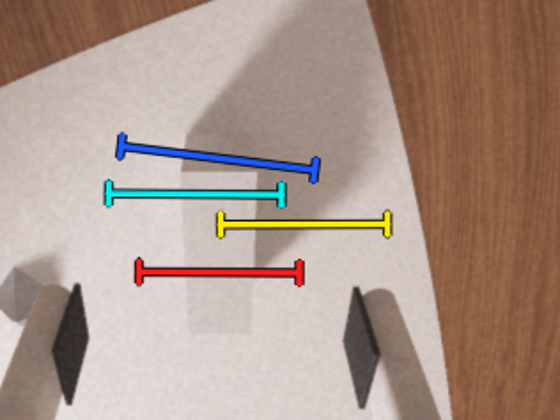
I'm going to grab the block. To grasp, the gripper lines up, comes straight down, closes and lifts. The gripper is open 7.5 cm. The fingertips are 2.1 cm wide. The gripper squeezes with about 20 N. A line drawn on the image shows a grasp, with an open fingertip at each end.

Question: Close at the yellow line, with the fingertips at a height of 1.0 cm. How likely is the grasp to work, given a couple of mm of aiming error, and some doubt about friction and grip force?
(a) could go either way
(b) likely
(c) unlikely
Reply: c
